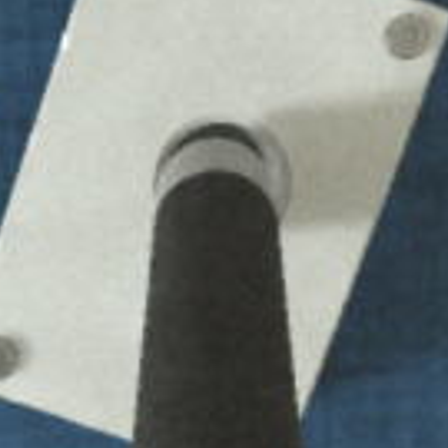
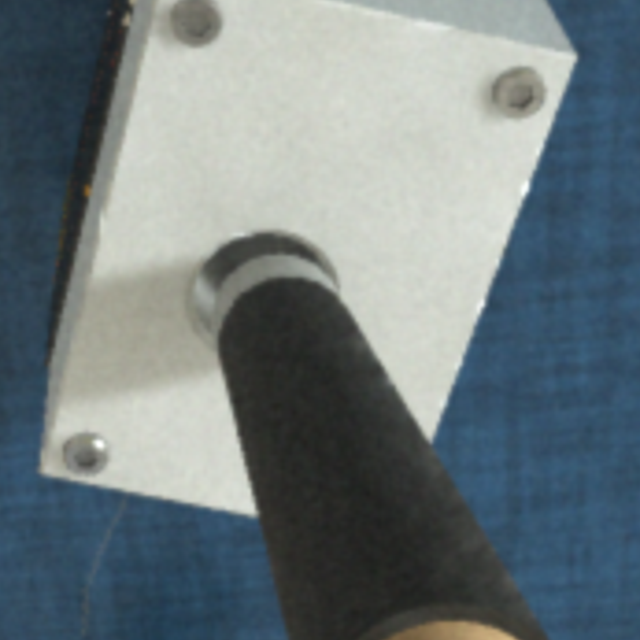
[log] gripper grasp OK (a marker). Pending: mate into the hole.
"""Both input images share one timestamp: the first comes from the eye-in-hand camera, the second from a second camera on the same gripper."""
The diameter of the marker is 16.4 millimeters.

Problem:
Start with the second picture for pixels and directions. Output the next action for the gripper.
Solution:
Swing the marker's back end 3.6 degrees left and 15.5 degrees farther from the camera, pivoting on its leading end. Shift the marker 1.5 mm left and 0.9 mm farther from the camera. Then slide it straight in.
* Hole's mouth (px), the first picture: (223, 185)
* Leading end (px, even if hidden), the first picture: (216, 194)
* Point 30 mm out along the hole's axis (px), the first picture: (239, 195)
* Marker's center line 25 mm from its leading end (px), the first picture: (216, 258)
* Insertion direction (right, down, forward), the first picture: [-0.06, -0.22, 0.97]
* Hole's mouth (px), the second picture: (262, 299)
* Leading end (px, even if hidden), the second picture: (276, 317)
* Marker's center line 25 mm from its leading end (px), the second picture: (296, 366)
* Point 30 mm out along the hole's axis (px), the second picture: (275, 422)
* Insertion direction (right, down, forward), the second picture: [0.03, -0.54, 0.84]
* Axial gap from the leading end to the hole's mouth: 7.0 mm
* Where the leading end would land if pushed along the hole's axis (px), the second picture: (273, 291)
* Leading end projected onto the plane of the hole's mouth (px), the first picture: (212, 191)
